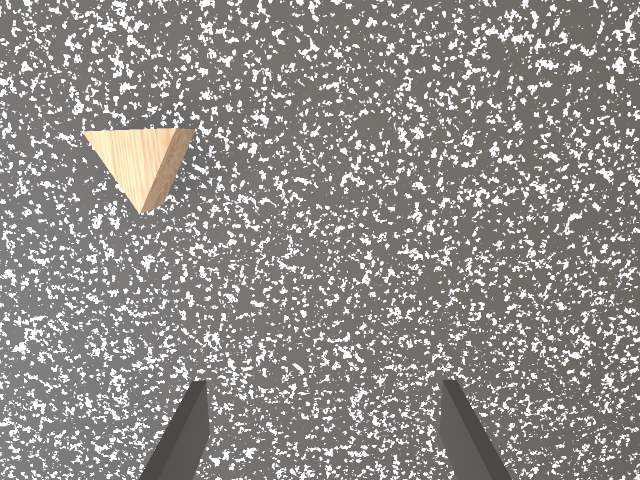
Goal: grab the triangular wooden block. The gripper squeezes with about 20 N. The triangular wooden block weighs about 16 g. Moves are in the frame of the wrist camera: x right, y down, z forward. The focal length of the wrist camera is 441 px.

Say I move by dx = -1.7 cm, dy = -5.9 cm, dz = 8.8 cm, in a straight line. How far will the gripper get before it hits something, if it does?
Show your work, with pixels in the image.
Path of the gripper's tip: [324, 405] to [289, 227]
Height above the table: 11.6 cm to 1.7 cm
Nothing is in the way.
Answer: All the way

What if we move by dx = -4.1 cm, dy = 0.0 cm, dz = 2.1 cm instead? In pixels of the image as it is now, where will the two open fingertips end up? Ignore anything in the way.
[110, 384] and [311, 384]

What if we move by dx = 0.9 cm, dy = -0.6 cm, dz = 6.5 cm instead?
[263, 340] and [421, 339]
